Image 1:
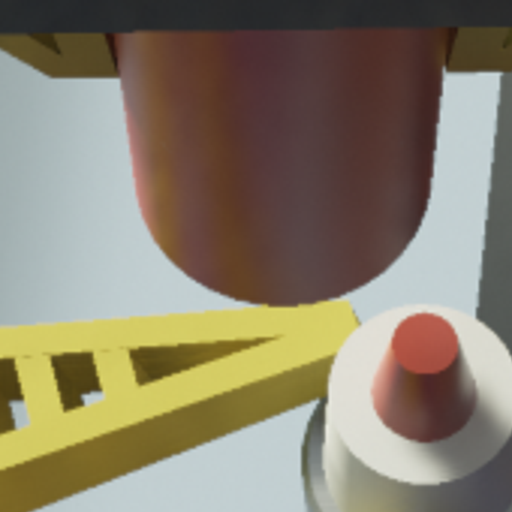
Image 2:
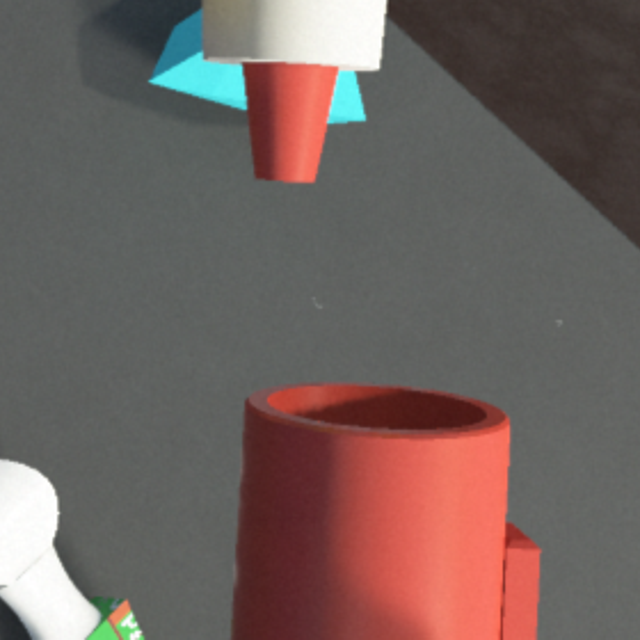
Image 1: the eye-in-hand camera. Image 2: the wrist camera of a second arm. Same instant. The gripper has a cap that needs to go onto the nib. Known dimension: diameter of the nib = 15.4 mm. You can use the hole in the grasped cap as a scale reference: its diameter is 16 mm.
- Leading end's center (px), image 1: (283, 172)
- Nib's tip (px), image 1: (425, 342)
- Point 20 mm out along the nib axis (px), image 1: (427, 213)
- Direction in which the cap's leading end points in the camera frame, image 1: [0.02, 0.51, 0.86]
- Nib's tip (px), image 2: (284, 180)
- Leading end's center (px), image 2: (376, 406)
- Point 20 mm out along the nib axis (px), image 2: (270, 443)
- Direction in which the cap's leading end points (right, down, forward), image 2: [0.06, -1.00, 0.07]
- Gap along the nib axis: 16 mm
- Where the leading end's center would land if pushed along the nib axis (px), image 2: (386, 187)
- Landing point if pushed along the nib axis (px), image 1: (293, 275)
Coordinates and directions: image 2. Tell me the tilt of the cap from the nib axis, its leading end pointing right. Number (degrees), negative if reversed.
1
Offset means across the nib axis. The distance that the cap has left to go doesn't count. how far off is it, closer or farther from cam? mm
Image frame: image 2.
closer, 7 mm
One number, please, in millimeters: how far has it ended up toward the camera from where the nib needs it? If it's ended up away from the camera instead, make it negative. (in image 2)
+7 mm
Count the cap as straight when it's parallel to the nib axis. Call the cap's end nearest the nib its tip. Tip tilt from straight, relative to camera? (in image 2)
2° toward the camera.
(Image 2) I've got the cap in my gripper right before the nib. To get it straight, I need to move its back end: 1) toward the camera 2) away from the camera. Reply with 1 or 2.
1
